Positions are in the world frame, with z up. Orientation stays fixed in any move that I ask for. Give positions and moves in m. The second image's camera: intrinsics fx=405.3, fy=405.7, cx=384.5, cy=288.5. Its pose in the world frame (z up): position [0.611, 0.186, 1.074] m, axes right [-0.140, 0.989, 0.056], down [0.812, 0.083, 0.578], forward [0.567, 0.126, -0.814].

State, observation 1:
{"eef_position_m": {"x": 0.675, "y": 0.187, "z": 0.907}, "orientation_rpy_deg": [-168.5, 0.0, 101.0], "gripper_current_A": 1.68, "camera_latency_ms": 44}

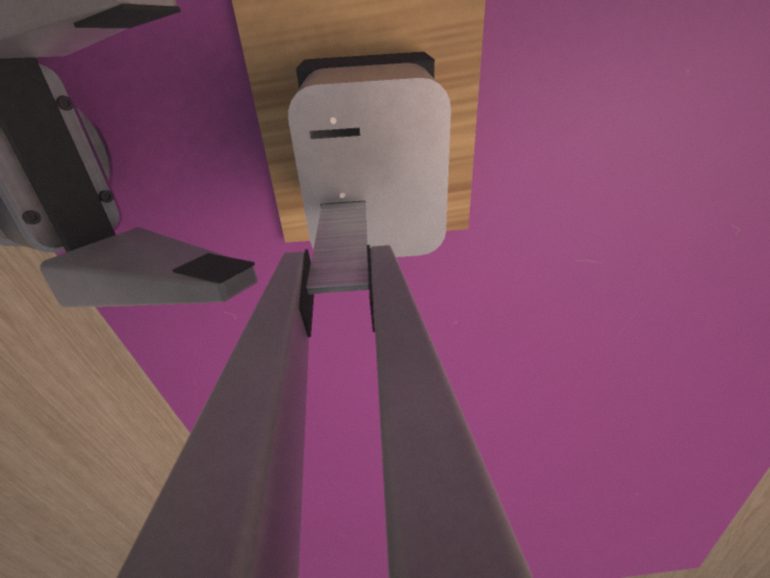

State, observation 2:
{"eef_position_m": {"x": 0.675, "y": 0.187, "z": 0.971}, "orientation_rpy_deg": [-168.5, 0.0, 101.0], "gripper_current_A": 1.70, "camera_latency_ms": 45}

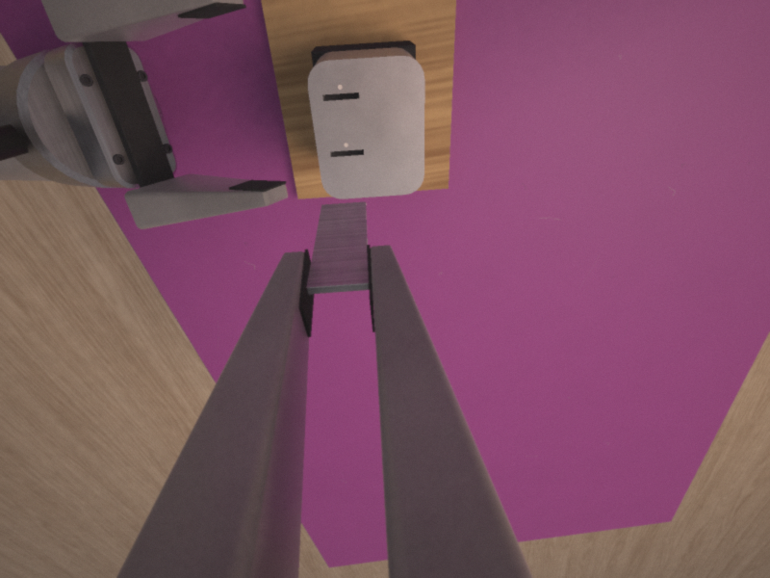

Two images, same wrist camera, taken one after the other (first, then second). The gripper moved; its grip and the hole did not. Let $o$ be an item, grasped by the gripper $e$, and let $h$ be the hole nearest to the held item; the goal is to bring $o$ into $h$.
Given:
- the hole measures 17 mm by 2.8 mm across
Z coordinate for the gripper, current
0.971

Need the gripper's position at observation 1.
{"x": 0.675, "y": 0.187, "z": 0.907}
